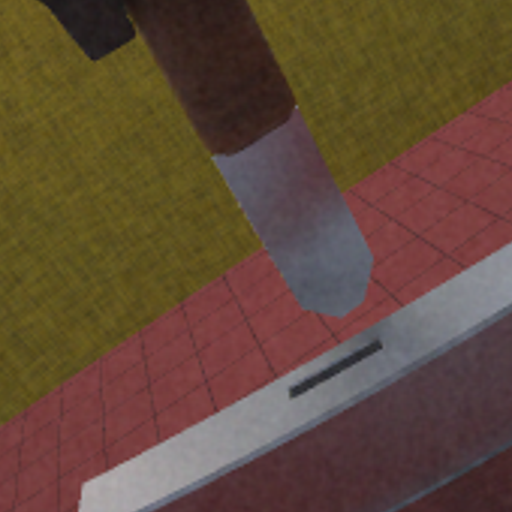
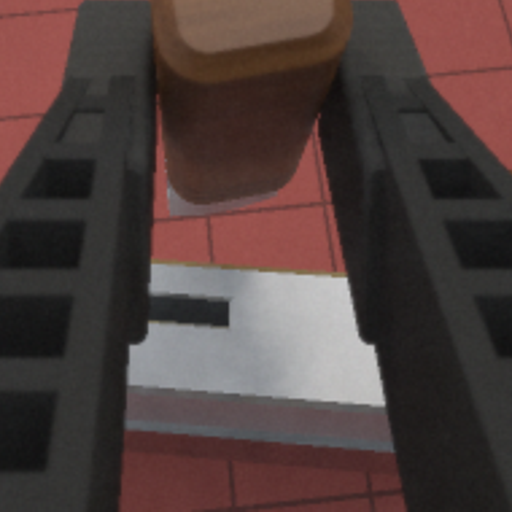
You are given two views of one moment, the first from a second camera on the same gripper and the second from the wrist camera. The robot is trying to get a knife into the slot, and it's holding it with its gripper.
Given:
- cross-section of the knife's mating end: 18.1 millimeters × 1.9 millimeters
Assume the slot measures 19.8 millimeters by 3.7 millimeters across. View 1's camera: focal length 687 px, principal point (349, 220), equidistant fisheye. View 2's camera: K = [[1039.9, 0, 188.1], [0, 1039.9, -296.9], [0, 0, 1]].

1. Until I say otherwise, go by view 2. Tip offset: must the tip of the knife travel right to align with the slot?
no

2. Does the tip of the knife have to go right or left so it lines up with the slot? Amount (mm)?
left, 9.0 mm
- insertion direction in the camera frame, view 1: [0.46, 0.79, 0.41]

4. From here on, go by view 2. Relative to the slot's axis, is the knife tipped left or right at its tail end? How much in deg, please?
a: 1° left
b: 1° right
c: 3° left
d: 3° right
d

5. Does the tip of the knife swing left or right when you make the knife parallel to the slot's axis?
right
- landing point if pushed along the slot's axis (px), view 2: (221, 209)
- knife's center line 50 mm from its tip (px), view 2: (230, 141)

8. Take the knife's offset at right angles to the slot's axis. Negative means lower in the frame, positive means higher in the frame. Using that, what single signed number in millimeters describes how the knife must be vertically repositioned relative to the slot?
-15.2 mm

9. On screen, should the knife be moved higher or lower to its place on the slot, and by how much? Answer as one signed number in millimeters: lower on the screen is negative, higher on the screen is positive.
-15.2 mm
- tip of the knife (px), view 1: (351, 308)
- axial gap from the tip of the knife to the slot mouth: 0.3 mm
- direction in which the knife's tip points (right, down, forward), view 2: [0.00, 0.58, 0.82]
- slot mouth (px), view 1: (334, 367)

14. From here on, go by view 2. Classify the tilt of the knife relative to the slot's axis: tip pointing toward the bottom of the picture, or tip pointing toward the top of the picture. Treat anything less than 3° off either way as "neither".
up

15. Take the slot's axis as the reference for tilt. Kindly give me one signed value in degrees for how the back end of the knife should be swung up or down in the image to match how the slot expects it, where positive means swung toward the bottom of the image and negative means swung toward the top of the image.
-7°
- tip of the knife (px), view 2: (221, 208)
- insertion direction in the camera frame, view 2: [0.04, 0.67, 0.74]

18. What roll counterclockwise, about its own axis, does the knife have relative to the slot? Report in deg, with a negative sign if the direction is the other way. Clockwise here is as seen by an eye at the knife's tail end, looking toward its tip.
14

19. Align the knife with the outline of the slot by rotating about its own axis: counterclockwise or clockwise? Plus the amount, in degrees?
clockwise, 14°
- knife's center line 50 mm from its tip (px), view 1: (241, 109)
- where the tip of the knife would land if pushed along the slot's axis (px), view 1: (352, 309)
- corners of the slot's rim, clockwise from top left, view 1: (289, 387), (376, 337), (381, 347), (292, 397)

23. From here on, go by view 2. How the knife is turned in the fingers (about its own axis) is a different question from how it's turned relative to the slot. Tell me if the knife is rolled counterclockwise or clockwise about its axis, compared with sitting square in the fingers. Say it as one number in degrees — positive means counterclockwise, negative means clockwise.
10
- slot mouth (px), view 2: (168, 308)

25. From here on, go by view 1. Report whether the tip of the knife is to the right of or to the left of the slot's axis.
right

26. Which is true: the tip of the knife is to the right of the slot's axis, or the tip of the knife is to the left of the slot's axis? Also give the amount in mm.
right, 9.5 mm
